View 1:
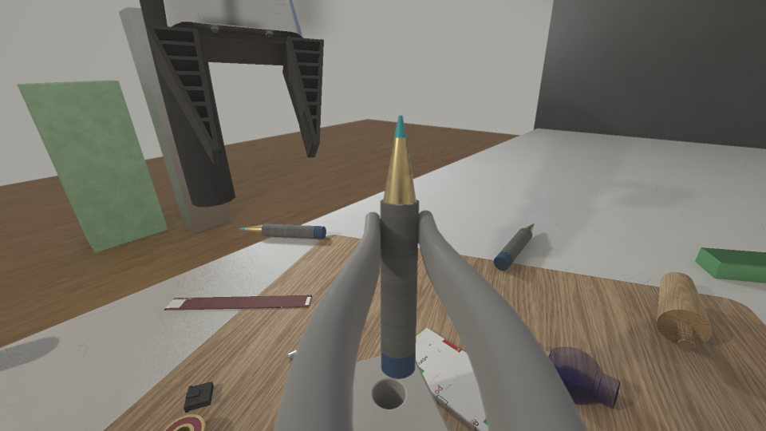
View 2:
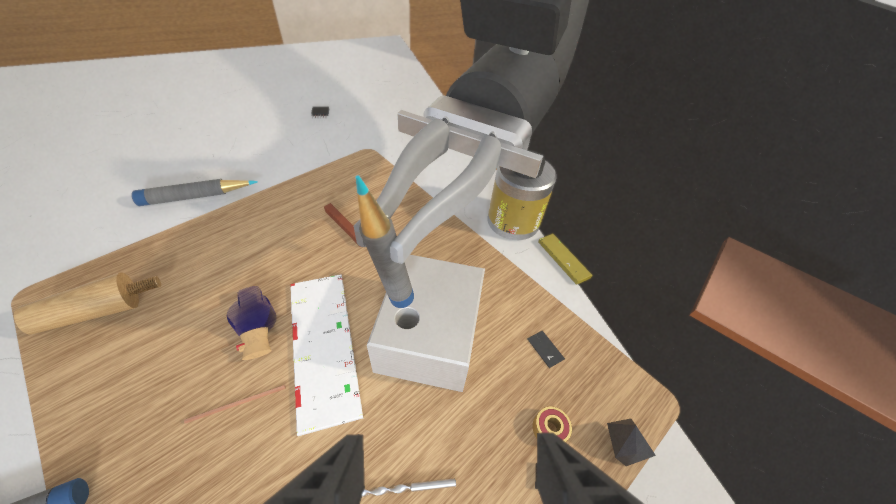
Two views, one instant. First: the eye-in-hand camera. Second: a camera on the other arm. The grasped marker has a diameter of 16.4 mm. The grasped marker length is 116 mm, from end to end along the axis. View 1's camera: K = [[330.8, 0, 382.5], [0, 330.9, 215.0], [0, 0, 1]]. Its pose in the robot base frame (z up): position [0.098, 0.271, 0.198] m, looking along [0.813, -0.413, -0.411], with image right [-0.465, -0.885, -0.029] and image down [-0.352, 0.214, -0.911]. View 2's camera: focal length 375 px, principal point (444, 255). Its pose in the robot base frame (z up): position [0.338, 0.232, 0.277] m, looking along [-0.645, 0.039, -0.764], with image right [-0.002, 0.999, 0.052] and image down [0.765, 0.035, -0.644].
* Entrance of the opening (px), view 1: (389, 392)
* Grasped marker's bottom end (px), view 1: (398, 368)
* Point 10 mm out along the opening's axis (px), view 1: (388, 379)
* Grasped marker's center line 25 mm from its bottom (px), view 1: (398, 321)
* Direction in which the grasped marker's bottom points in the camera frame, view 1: [0.00, 0.97, 0.23]
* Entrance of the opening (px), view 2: (407, 317)
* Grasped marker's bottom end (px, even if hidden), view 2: (402, 297)
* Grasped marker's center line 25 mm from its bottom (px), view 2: (395, 280)
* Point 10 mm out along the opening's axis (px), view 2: (406, 310)
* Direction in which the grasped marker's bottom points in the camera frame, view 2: [0.06, 0.52, 0.85]
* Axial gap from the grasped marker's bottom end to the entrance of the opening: 20 mm
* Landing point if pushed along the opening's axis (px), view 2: (403, 312)
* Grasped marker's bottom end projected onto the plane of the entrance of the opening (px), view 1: (398, 396)
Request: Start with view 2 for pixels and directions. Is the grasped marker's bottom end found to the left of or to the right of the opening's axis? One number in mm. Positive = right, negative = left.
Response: -3
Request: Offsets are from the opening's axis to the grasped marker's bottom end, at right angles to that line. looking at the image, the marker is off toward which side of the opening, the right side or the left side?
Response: the left side
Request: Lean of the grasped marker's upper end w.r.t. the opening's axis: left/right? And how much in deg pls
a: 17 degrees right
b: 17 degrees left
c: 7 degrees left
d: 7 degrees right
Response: c
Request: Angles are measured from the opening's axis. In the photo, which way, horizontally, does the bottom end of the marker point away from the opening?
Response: Right
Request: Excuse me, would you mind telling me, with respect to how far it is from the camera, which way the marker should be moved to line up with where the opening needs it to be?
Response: Nearer the camera
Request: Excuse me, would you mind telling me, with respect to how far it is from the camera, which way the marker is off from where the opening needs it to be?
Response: Too far from the camera
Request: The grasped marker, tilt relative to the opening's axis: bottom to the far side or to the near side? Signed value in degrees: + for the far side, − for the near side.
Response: 8
